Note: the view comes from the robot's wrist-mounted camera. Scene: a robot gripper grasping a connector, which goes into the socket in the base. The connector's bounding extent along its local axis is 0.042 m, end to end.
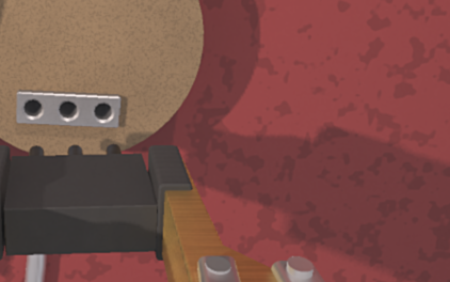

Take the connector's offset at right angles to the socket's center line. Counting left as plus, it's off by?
-2.7 mm
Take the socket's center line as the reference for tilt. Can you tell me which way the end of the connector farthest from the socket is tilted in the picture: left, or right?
Right
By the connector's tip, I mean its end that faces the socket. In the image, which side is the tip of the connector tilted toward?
Left
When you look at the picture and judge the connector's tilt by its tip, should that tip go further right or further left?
The tip should go further right.
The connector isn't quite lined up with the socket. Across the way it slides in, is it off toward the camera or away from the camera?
away
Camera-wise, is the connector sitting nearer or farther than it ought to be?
farther
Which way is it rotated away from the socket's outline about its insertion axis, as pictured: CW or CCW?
CCW
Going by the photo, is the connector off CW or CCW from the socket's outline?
It's off 3° CCW.
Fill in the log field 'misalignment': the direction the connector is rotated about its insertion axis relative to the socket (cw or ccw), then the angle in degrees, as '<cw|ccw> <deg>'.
ccw 3
